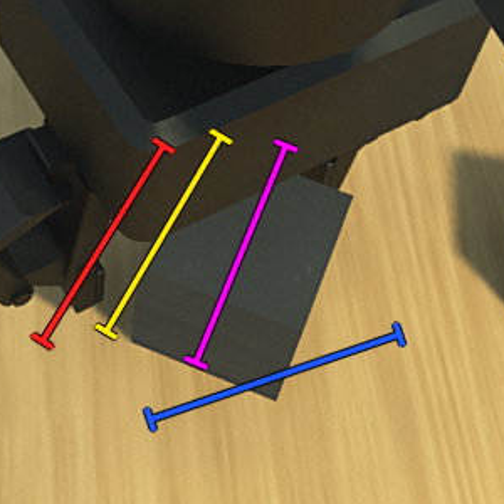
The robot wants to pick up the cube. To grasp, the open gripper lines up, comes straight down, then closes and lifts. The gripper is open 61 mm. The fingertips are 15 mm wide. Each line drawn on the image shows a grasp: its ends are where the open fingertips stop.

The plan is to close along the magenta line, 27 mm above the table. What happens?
It's held firmly, and lifts cleanly.
